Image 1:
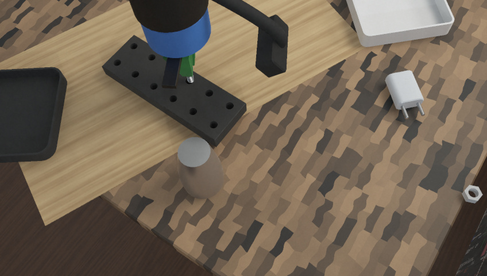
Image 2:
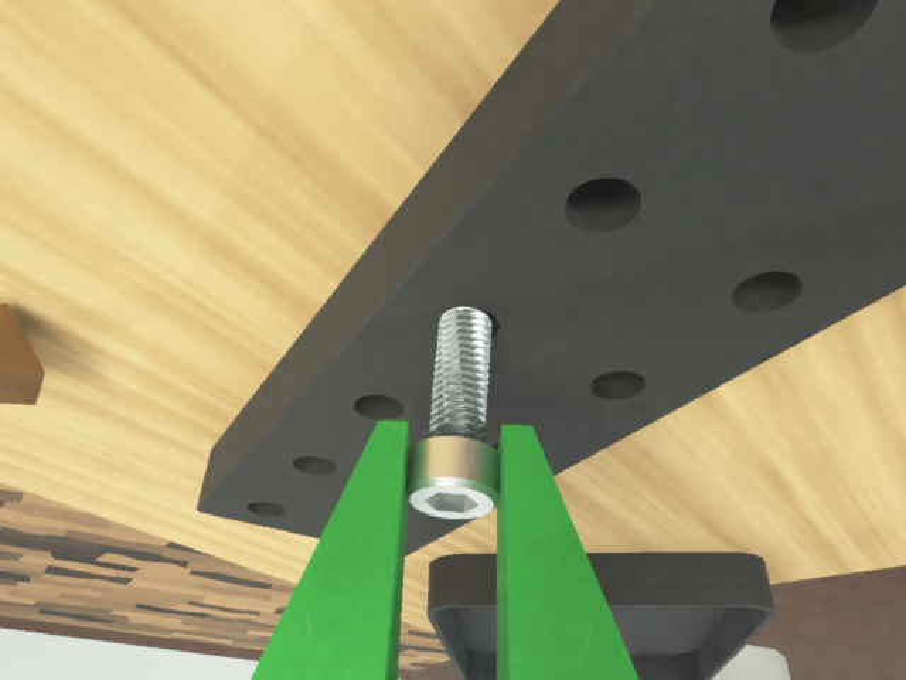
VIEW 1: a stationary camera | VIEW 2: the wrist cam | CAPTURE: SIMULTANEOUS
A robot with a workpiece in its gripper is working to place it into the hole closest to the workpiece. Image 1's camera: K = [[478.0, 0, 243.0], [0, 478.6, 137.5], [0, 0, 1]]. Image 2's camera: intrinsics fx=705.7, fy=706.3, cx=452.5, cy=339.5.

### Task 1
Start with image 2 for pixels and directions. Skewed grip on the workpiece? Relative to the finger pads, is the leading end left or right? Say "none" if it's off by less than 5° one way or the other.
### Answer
none

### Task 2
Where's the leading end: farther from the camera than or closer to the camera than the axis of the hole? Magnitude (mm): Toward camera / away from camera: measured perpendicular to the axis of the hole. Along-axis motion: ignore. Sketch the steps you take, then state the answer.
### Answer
Image 2: leading end at (465, 321), hole at (468, 327)
Image 1: leading end at (191, 80), hole at (189, 80)
Let g be the gap along the axis, d the offset away from image 2's camera, and s the offset to the right in image 2
s ≈ -0.5 mm
In image 2 it looks -0.9 mm out along the axis: 0.81 g + 0.59 d = -0.9
In image 1 it looks 2.0 mm across the axis (right is positive): -0.94 d - 0.35 s = 2.0
Solving: g = 0.3 mm, d = -1.9 mm
Answer: 1.9 mm closer

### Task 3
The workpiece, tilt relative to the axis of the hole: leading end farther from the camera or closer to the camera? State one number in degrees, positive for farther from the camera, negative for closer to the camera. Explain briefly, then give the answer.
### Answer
If it were straight, the workpiece would be seen about 53° from end-on
It's seen about 54° from end-on
Its tail end leans 54 - 53 = 1° farther from the camera, so its leading end points closer to the camera
Answer: -1

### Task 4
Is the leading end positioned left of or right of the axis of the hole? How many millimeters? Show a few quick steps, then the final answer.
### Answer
Leading end at (465, 321), hole at (468, 327)
Gap along the axis ≈ 0.3 mm
Pushed straight in, it lands at (465, 319)
Its miss has a component of 3.5 px left
Scale that way ≈ 6.52 px/mm
Offset = 3.5 / 6.52 = 0.5 mm
Answer: 0.5 mm left

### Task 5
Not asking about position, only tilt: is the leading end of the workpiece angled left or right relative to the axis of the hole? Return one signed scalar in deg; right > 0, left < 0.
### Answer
+3

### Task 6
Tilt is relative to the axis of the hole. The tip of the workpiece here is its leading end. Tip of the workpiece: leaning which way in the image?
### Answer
Right
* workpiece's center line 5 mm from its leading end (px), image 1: (190, 77)
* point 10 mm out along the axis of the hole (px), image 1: (188, 76)
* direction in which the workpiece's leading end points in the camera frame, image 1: [0.05, 0.49, 0.87]
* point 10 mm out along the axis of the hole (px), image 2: (467, 382)
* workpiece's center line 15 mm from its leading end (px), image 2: (458, 407)
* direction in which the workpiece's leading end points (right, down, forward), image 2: [0.07, -0.82, 0.57]
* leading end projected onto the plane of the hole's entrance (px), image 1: (191, 80)
